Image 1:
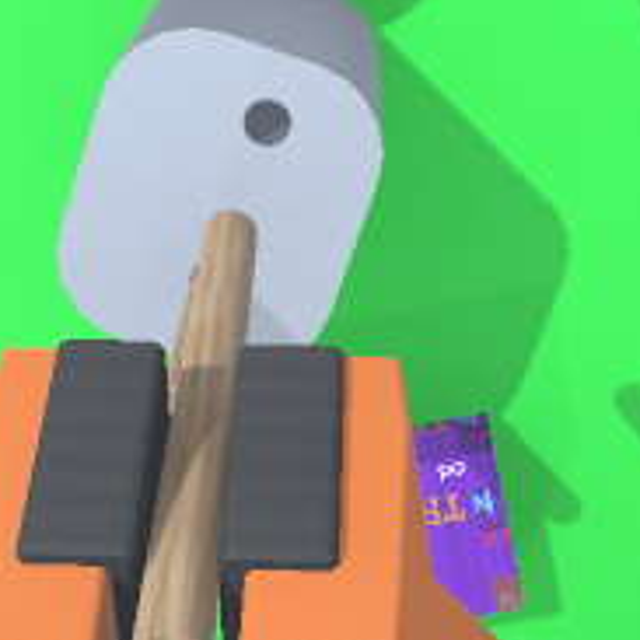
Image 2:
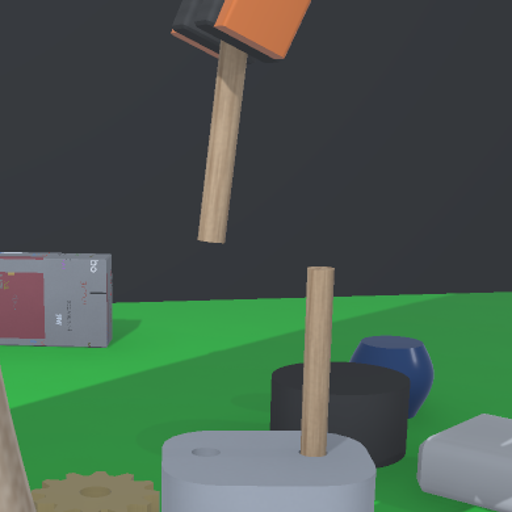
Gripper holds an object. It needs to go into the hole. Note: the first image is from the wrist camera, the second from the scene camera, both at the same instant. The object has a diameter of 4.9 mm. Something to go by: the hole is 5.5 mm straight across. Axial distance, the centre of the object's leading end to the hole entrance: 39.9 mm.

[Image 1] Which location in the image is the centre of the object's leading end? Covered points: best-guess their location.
(230, 234)
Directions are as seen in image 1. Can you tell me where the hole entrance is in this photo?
(267, 123)
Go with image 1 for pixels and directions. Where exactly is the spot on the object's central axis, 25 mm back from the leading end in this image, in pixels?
(211, 372)
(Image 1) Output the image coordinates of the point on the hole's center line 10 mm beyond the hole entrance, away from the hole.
(262, 146)
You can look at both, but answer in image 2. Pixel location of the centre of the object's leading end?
(211, 241)
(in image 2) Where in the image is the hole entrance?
(205, 452)
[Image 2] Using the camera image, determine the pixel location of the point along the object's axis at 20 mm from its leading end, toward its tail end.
(224, 126)
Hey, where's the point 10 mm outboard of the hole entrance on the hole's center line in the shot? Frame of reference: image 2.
(206, 401)
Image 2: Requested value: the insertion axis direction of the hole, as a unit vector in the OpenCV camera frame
[-0.01, 0.97, 0.26]
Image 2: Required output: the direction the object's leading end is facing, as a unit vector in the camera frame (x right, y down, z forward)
[-0.12, 0.97, 0.21]
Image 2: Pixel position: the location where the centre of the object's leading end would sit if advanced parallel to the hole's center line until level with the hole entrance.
(207, 453)
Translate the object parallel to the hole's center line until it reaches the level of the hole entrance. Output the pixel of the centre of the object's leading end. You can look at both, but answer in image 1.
(258, 122)
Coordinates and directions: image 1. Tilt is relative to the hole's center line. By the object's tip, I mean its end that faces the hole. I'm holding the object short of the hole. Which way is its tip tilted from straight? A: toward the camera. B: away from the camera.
A
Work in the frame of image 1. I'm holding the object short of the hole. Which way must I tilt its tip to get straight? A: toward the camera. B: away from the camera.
B
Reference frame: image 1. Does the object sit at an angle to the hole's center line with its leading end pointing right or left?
left
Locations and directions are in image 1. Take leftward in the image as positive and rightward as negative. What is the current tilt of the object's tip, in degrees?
2°
